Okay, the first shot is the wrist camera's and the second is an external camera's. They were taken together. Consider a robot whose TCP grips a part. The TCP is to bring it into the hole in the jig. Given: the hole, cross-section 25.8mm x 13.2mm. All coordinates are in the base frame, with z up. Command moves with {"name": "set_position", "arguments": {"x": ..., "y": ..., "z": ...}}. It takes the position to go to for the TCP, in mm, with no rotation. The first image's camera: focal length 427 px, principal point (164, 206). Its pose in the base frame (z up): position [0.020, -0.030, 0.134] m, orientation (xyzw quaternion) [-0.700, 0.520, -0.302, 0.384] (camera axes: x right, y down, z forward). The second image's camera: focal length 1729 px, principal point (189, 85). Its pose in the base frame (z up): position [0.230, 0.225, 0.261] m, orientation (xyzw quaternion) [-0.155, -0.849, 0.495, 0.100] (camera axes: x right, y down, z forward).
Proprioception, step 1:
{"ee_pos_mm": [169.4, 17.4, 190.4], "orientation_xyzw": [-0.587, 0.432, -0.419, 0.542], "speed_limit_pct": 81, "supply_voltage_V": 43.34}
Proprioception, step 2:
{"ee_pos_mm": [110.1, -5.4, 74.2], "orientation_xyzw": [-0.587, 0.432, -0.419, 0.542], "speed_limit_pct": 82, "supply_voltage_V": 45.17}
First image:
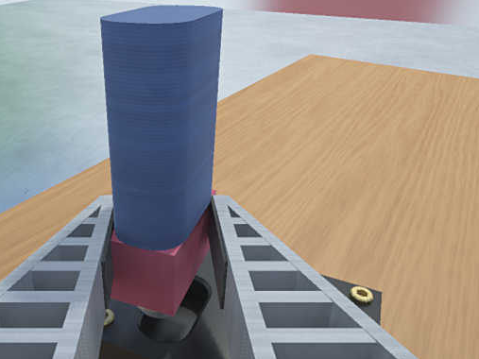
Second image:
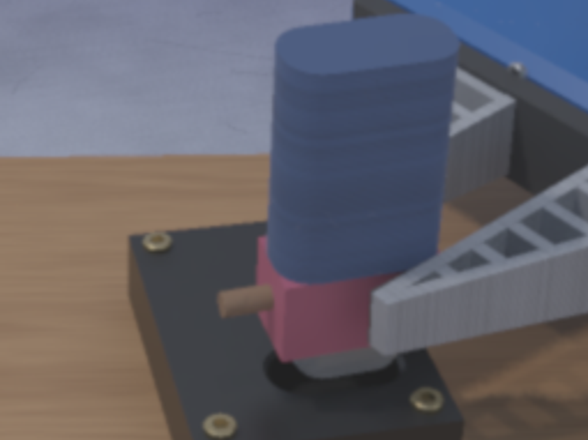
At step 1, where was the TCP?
[169.4, 17.4, 190.4]
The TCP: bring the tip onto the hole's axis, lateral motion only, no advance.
{"name": "set_position", "arguments": {"x": 110.7, "y": -8.2, "z": 74.2}}
